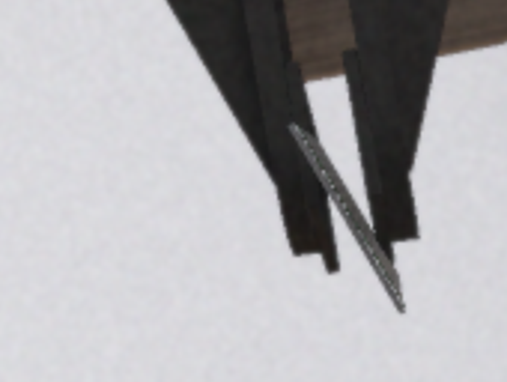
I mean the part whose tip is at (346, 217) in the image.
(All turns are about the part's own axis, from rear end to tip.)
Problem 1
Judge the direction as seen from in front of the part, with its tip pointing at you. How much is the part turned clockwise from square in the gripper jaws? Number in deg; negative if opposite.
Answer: -19
